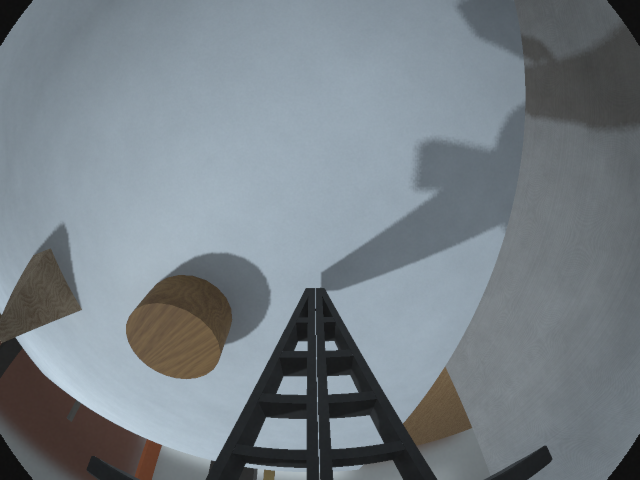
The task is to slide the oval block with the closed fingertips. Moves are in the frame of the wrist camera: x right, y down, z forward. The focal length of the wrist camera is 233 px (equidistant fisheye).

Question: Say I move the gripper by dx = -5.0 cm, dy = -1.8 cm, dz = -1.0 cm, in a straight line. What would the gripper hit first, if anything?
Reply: Nothing

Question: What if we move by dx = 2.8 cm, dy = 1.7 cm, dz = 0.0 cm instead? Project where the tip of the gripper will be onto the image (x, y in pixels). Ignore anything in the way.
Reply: (375, 330)

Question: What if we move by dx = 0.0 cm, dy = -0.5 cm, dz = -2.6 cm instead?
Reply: (313, 300)
